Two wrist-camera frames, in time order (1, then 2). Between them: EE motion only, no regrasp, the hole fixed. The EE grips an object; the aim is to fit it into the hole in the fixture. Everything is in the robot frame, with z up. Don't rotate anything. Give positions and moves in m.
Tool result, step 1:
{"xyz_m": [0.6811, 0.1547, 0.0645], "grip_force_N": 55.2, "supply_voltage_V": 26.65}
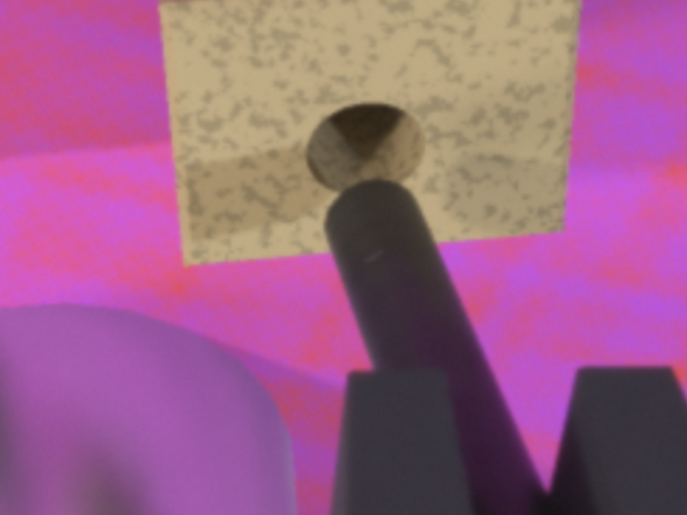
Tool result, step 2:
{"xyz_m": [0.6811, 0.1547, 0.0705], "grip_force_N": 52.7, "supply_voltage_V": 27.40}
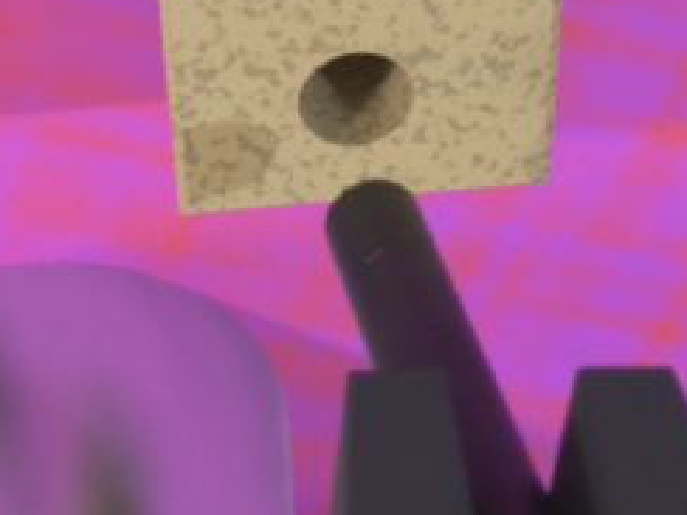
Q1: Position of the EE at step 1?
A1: [0.6811, 0.1547, 0.0645]
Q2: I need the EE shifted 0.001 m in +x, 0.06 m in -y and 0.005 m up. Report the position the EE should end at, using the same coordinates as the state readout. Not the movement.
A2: [0.6821, 0.0947, 0.0755]
